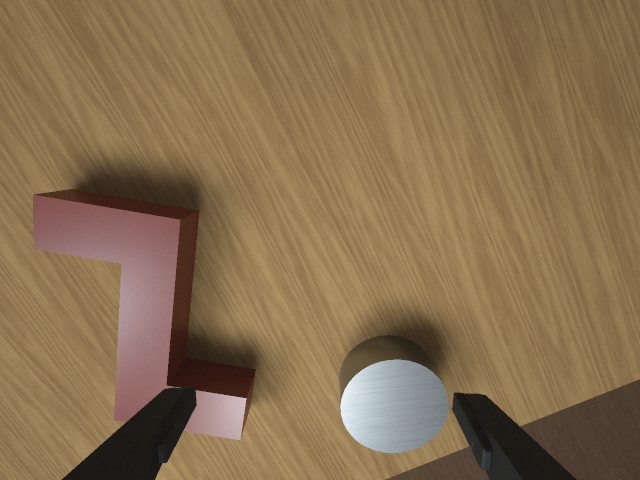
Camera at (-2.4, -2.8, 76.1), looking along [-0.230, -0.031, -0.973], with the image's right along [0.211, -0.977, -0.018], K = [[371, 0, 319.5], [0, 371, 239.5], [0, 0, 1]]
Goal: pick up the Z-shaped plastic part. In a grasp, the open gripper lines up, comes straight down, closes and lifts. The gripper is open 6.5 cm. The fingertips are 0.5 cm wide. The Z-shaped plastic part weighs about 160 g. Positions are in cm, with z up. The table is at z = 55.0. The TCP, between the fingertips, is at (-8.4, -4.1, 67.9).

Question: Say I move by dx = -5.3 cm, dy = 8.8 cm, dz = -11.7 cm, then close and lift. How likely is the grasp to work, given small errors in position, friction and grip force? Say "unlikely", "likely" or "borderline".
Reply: likely
